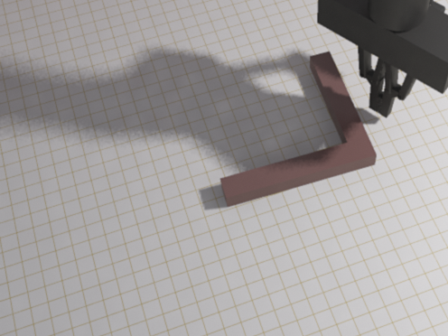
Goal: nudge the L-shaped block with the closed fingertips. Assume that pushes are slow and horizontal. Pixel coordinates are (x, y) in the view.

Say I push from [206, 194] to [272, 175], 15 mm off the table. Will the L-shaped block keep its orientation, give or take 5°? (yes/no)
no
